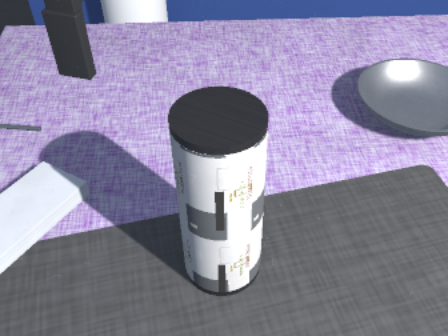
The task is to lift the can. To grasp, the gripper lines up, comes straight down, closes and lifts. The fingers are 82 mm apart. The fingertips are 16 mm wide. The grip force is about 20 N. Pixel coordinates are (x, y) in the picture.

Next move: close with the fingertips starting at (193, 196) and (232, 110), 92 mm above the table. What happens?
A finger hits the can on the way in.
